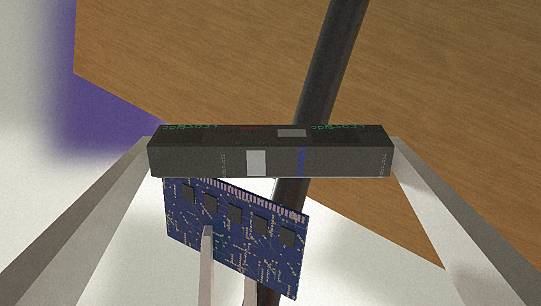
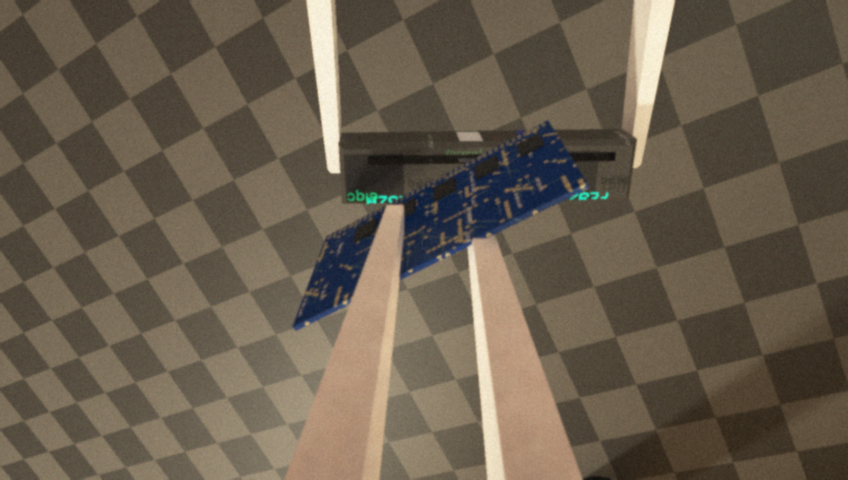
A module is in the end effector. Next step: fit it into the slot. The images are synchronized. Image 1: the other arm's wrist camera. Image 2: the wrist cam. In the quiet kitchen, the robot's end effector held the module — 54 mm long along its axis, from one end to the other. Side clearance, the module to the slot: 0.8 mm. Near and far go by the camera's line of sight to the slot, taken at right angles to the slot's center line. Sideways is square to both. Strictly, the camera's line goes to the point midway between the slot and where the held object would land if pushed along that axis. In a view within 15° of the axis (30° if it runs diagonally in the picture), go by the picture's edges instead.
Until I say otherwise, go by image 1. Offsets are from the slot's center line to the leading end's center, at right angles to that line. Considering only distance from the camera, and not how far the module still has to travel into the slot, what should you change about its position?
Move it closer to the camera
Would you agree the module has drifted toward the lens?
No
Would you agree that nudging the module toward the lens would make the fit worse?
No
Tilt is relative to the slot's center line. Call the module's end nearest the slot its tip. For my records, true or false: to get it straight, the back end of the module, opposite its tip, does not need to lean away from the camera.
True
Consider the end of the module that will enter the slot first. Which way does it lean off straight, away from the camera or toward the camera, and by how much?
Toward the camera, 3°
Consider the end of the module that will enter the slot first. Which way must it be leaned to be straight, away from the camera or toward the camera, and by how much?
Away from the camera, 3°
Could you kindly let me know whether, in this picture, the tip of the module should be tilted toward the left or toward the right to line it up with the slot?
The tip should be tilted toward the left.
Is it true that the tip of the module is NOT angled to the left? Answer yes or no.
yes
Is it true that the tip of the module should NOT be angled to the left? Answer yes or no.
no
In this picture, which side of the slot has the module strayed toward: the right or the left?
It has strayed toward the left.
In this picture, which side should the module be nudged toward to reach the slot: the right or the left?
It should be nudged toward the right.
